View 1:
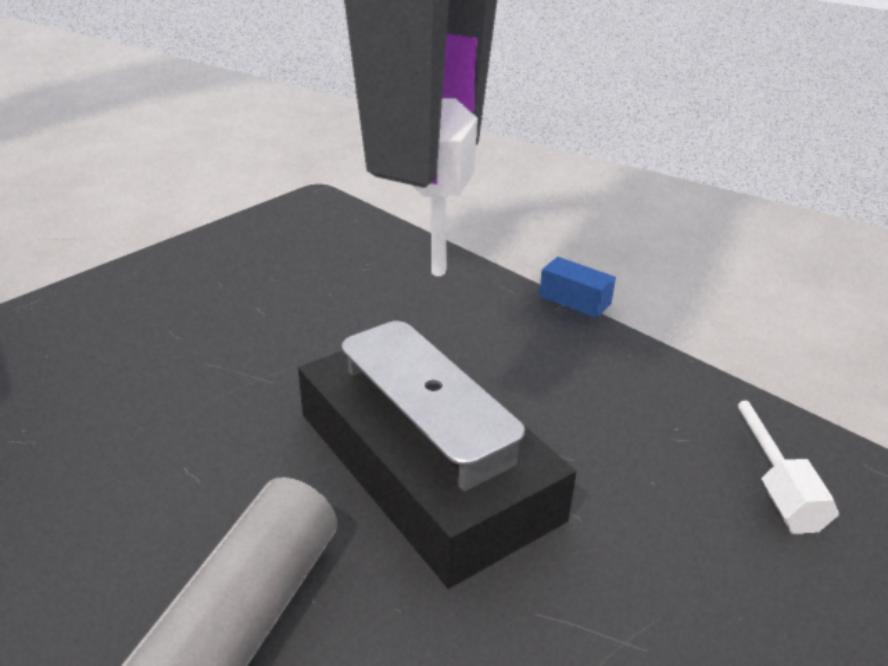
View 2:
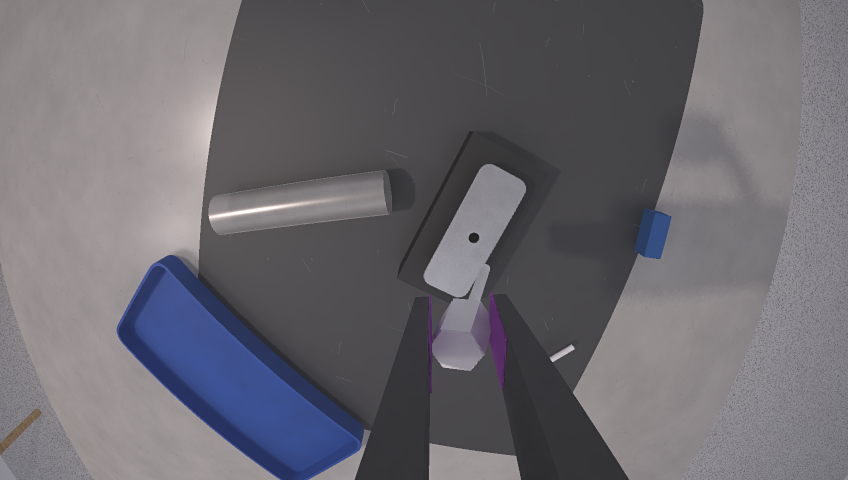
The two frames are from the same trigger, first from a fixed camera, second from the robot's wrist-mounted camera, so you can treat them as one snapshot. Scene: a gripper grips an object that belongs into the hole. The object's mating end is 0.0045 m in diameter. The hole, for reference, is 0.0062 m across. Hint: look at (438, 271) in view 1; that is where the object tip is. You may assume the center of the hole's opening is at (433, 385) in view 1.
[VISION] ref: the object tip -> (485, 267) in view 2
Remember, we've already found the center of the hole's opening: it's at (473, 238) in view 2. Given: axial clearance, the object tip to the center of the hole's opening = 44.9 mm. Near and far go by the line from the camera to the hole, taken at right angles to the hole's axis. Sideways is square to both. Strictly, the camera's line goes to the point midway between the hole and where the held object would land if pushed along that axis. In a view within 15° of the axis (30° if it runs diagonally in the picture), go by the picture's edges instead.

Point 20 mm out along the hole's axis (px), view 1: (434, 337)
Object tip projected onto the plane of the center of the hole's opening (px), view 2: (475, 238)
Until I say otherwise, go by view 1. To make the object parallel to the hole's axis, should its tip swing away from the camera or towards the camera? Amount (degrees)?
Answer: Towards, 18°
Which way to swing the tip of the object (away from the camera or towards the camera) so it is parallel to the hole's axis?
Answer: Towards
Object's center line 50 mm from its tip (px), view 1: (439, 144)
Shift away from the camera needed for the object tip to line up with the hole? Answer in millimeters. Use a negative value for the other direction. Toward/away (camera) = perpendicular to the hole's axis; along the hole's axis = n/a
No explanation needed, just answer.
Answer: -0.3
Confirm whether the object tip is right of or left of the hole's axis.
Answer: Right
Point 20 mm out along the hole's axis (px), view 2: (477, 249)
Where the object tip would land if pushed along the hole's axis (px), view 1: (435, 384)
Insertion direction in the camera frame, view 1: [-0.02, 0.81, 0.58]
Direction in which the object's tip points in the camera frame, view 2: [0.30, -0.40, 0.87]
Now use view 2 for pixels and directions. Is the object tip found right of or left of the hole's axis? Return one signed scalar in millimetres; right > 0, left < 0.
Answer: 0.4
